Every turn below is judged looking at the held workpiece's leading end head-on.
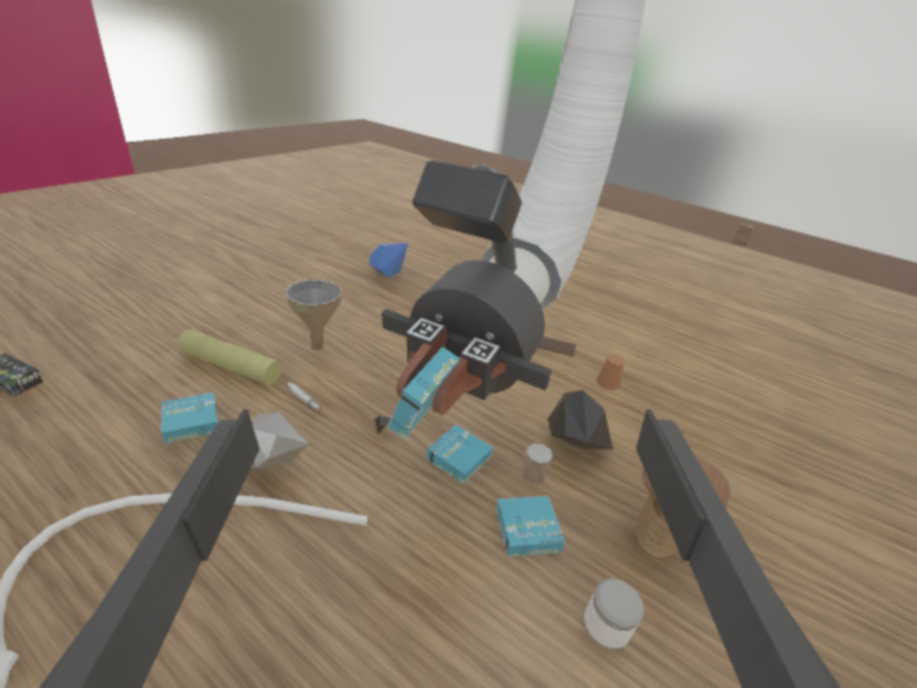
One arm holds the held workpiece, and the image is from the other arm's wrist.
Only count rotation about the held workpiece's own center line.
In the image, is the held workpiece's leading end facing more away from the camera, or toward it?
Toward
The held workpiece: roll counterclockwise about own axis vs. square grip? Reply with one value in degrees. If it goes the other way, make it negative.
-19
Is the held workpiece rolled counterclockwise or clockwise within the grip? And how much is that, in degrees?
19 deg clockwise
